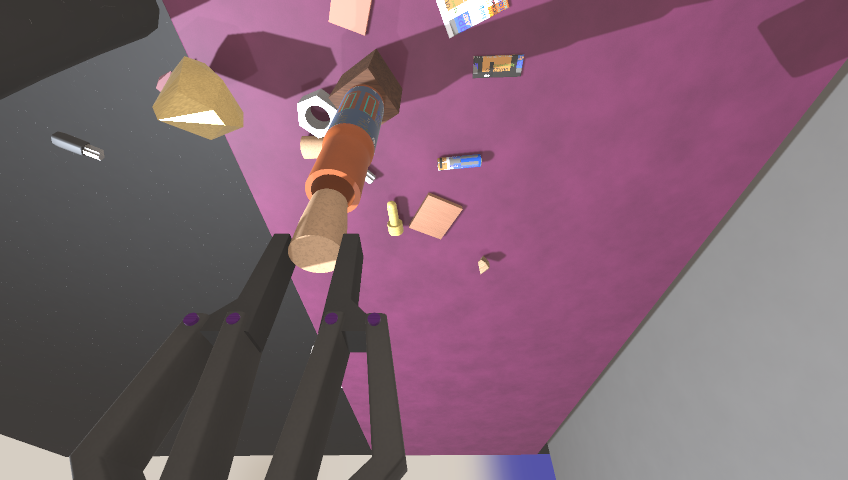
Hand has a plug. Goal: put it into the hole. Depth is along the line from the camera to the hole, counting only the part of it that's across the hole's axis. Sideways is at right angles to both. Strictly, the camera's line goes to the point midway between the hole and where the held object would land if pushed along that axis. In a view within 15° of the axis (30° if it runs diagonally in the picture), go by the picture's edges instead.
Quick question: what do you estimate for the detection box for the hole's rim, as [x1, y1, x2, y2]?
[311, 174, 354, 210]

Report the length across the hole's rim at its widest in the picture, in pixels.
45

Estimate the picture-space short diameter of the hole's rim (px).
34

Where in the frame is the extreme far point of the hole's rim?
(327, 208)

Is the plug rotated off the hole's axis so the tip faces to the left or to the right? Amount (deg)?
3 degrees left

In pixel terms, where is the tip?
(329, 203)

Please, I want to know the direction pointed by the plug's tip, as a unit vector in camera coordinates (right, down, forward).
[-0.06, -0.68, 0.73]

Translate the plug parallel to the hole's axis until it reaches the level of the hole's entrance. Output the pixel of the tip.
(332, 195)

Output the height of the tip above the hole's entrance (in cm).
0.8

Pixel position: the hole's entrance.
(333, 193)

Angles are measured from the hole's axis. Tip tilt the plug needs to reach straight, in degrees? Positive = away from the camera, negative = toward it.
-2°

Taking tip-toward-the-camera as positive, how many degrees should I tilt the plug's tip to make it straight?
2 degrees

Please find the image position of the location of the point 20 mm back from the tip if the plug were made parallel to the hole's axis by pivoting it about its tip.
(321, 227)

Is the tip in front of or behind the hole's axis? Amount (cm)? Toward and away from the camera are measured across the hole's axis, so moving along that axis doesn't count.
0.2 cm behind

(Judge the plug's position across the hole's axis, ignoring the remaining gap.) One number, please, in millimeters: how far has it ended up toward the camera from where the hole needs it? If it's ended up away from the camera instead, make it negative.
-2 mm
